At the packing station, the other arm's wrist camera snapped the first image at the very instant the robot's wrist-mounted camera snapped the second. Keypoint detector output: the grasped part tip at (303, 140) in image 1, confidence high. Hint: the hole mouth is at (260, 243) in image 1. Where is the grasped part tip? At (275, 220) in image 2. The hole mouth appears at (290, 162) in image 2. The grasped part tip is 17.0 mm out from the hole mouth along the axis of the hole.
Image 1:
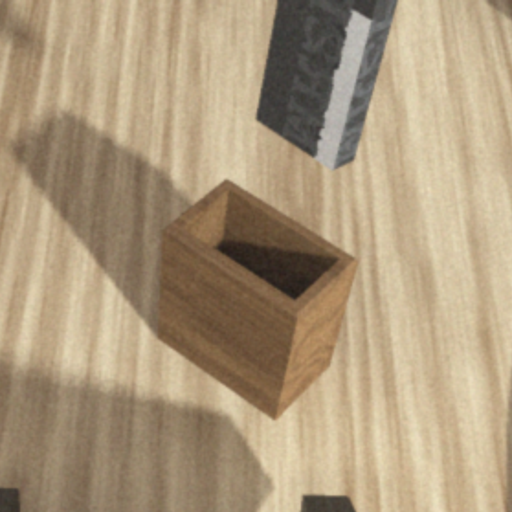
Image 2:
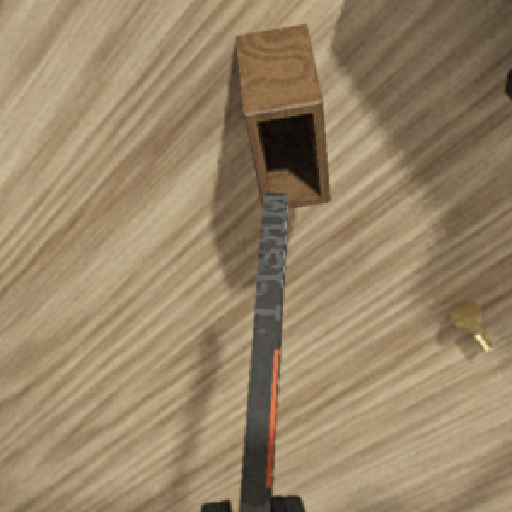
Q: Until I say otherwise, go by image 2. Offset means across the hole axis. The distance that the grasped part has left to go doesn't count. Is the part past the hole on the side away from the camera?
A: No

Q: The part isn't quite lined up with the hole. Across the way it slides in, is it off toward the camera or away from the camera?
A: toward

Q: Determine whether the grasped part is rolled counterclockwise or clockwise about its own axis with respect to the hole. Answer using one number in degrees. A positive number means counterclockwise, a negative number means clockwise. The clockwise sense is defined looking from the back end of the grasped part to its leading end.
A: -7.5

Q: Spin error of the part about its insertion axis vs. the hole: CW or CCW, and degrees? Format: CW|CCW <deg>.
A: CW 7.5

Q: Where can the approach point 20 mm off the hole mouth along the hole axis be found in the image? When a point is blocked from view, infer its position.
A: (302, 233)

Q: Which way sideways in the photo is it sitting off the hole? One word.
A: left

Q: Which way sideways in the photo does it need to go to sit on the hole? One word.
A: right

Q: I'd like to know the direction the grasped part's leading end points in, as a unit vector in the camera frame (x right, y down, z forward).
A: [0.04, -0.89, 0.46]

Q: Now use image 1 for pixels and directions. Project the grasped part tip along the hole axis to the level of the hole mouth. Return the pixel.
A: (286, 231)

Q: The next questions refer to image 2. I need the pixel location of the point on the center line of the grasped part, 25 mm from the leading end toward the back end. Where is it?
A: (268, 330)

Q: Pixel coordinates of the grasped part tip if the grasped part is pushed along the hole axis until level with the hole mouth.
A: (267, 160)

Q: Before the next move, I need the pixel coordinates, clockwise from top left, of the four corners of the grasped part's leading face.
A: (263, 191), (287, 192), (286, 246), (264, 245)

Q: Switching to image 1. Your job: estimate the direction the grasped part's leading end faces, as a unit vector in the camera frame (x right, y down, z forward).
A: [-0.11, 0.66, 0.74]

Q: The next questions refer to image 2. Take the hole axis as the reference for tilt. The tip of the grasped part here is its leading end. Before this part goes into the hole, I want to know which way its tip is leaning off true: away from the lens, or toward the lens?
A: Toward the lens

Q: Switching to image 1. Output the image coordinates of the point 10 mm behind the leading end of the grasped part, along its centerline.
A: (319, 71)

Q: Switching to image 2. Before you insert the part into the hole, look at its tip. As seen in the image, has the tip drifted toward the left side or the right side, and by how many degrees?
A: The right side, 8.6 degrees
